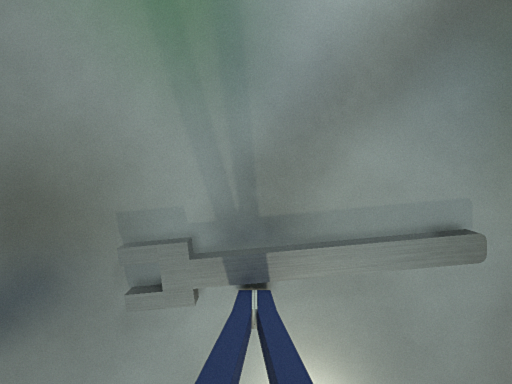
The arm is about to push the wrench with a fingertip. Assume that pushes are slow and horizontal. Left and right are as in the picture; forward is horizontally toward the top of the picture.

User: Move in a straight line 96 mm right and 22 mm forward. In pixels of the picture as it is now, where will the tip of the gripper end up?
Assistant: (423, 262)

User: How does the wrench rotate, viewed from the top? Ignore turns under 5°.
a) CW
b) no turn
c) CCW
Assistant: b

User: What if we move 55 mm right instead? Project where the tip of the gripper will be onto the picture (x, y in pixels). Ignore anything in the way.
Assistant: (349, 298)
